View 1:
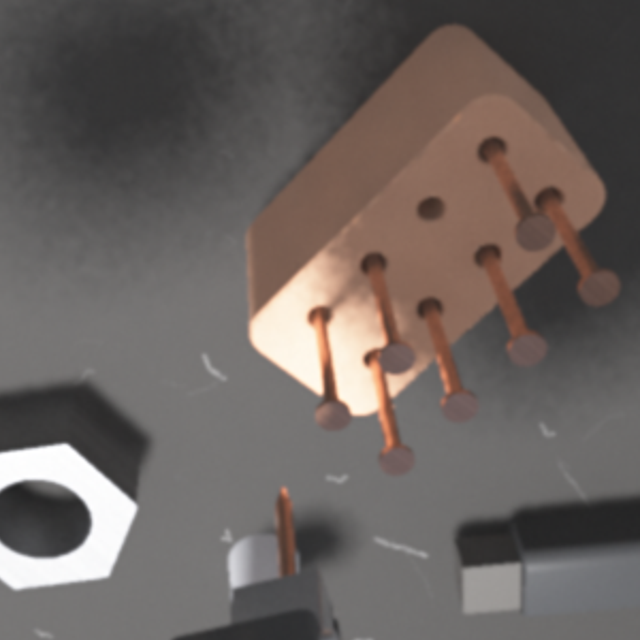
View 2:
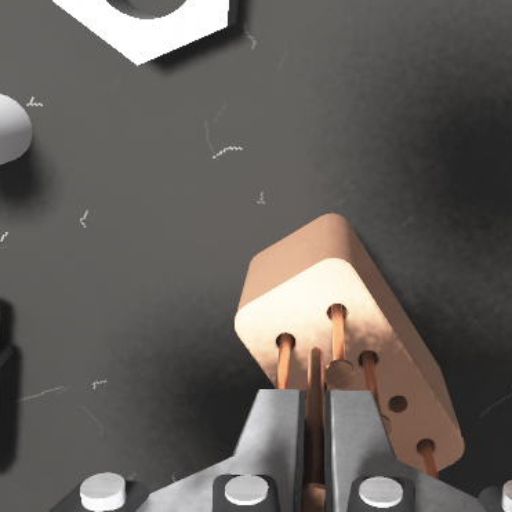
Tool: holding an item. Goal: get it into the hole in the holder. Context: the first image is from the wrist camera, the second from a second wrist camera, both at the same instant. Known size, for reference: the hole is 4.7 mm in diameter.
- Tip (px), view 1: (282, 488)
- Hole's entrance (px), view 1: (431, 209)
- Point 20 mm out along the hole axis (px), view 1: (451, 265)
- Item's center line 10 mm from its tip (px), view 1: (285, 532)
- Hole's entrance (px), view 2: (397, 404)
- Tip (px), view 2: (316, 346)
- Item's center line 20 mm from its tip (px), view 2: (315, 401)
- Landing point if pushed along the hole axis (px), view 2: (317, 271)
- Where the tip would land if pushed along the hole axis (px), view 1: (273, 352)

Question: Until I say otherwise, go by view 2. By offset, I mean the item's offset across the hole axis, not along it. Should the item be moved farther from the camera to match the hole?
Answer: Yes

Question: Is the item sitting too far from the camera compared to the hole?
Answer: No

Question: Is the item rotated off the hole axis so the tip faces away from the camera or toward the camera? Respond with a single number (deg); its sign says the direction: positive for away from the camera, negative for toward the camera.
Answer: 1

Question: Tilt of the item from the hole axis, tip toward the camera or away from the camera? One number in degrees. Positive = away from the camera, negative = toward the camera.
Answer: 1

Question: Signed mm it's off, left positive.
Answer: 15 mm

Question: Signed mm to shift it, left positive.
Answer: -15 mm
